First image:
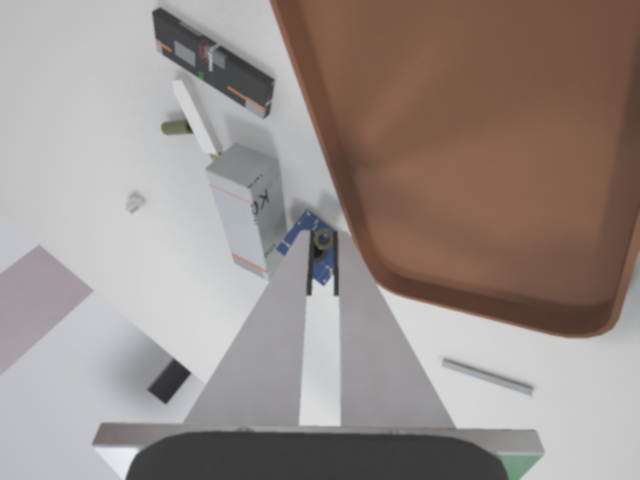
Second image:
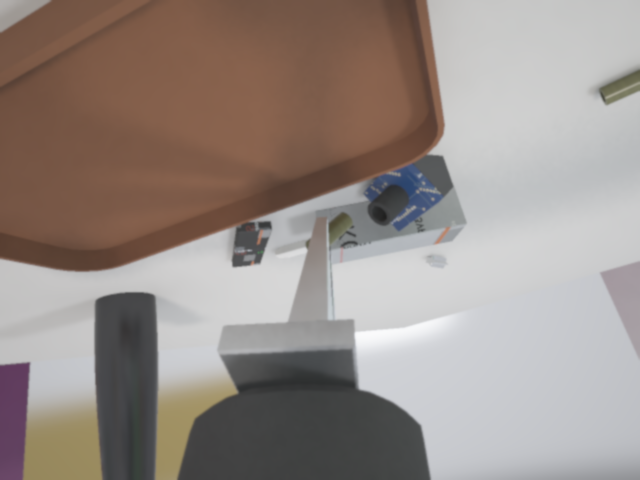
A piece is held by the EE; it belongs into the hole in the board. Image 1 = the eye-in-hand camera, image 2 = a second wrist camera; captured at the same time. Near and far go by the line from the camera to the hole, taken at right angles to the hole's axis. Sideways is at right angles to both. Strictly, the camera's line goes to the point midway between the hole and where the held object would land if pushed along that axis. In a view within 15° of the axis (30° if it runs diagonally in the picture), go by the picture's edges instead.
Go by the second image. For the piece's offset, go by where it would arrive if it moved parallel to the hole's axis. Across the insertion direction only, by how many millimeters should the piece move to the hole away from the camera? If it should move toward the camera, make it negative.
-1.0 mm

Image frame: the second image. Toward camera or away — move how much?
1.0 mm toward the camera.

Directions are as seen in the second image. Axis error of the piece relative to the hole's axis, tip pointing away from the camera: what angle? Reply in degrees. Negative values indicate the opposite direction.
0

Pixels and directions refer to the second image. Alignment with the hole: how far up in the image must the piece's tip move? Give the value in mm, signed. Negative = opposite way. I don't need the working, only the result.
-8.6

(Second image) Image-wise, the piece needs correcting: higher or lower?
Lower

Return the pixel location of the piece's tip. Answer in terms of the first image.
[323, 237]

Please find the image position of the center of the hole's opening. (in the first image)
[315, 250]

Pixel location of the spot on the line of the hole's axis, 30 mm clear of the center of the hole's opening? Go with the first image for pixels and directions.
[313, 256]

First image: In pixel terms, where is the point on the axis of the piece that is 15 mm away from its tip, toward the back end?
[323, 238]

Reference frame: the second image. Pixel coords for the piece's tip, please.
[345, 219]

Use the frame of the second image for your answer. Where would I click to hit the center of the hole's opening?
[378, 214]

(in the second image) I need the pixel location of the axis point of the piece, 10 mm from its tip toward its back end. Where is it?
[331, 231]

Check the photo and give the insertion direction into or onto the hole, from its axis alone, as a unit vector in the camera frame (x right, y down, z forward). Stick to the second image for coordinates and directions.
[0.61, -0.56, 0.56]

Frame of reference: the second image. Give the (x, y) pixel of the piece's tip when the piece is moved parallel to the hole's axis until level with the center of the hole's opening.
[365, 201]

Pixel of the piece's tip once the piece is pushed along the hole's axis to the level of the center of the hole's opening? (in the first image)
[324, 235]

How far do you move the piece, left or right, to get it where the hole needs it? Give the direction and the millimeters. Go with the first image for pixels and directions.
4.5 mm left
